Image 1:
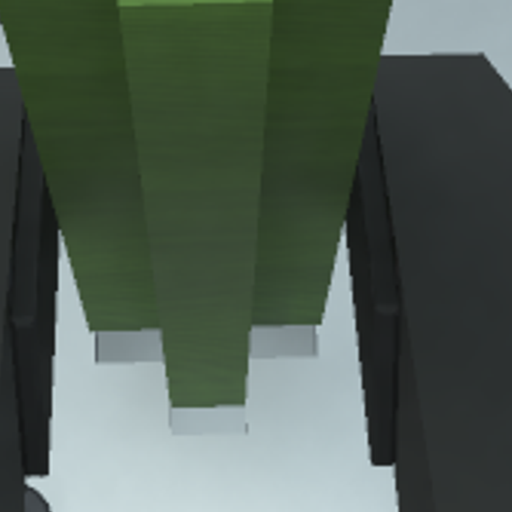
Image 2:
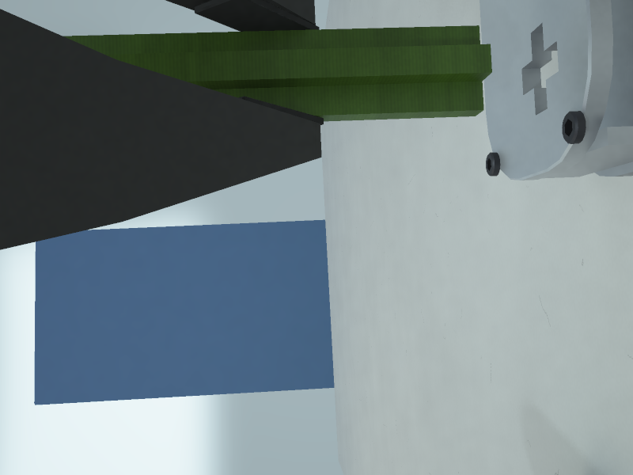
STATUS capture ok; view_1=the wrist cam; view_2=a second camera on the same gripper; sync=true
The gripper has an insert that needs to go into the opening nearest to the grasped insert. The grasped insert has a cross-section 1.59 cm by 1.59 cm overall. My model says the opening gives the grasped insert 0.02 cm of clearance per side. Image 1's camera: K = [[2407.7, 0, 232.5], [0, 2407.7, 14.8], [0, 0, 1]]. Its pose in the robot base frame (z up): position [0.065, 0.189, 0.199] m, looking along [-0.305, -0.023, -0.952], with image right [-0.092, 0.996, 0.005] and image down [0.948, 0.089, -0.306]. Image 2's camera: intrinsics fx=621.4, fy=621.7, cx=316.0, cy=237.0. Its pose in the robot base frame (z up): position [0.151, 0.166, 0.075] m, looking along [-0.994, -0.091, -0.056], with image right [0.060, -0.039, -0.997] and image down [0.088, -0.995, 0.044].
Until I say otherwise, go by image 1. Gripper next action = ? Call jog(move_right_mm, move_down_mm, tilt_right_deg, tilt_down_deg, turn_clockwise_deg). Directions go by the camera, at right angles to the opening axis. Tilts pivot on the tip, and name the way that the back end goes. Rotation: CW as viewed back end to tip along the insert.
jog(0.0, 0.0, 0, 0, 0)
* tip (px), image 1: (204, 291)
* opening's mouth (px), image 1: (205, 323)
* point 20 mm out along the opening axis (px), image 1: (203, 266)
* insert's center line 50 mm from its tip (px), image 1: (198, 90)
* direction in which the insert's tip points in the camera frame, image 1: [-0.01, 0.31, 0.95]
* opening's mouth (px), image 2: (538, 70)
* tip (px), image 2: (477, 71)
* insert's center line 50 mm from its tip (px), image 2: (211, 79)
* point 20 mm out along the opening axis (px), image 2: (435, 73)
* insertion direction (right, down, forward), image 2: [1.00, -0.04, 0.06]
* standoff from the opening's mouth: 12.0 mm
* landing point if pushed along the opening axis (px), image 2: (538, 69)
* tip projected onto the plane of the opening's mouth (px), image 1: (205, 323)
